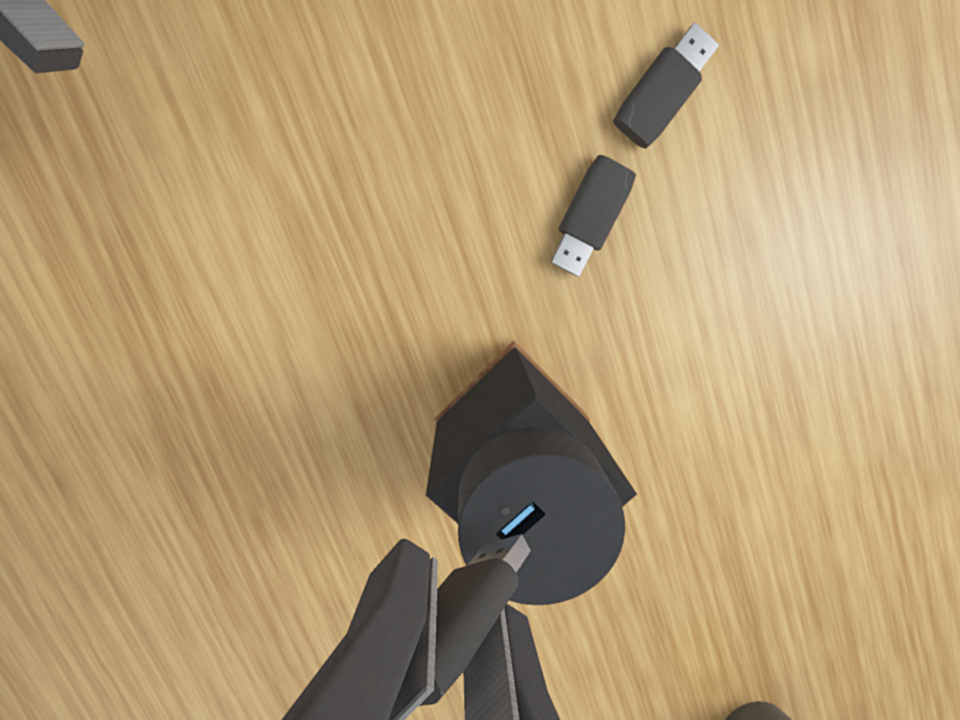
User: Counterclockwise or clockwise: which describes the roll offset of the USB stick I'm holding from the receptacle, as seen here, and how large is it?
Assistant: Clockwise, 12°.
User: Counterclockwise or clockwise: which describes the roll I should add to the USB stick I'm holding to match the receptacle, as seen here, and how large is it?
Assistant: Counterclockwise, 12°.
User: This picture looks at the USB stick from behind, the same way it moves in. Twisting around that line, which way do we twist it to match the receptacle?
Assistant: Counterclockwise.
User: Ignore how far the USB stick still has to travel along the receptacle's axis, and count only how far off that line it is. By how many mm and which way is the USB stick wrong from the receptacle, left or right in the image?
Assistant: 4.3 mm left
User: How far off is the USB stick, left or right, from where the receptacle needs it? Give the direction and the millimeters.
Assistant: 4.3 mm left
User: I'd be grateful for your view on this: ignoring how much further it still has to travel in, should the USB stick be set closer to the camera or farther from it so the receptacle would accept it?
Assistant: closer
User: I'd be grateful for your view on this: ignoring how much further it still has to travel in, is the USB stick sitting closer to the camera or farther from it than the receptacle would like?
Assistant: farther
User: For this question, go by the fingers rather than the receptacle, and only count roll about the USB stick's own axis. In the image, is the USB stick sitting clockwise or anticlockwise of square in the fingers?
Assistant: clockwise
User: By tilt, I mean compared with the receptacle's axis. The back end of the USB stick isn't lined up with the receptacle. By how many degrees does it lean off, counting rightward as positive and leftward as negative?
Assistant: -29°
